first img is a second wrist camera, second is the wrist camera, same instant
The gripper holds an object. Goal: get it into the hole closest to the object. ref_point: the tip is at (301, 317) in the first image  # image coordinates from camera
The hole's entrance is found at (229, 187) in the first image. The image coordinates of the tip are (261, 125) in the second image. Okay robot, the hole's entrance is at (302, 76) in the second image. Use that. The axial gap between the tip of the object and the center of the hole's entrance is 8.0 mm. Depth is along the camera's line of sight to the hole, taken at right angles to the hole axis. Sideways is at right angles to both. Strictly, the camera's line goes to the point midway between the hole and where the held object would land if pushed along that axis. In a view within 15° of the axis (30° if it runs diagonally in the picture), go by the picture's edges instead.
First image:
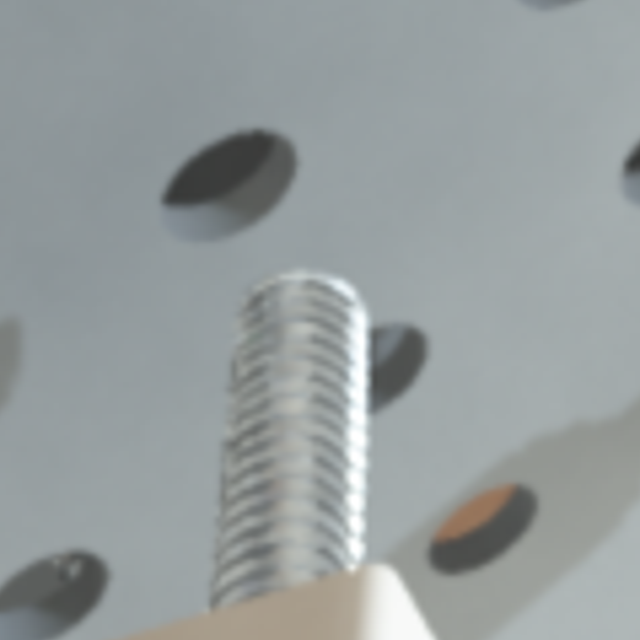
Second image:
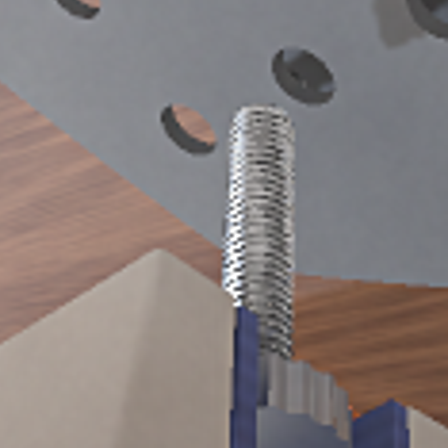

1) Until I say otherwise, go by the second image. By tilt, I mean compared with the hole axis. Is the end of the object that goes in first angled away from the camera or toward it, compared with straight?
away

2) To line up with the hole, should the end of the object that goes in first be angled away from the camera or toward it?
toward
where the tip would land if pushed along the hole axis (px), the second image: (302, 76)
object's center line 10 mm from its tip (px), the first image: (290, 493)

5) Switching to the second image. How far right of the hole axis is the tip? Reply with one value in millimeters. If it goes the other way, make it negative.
0
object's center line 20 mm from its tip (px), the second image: (257, 285)
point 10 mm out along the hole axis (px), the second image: (251, 138)
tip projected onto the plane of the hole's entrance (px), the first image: (231, 187)

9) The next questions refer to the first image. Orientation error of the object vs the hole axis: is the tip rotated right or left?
right

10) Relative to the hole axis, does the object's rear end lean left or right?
left
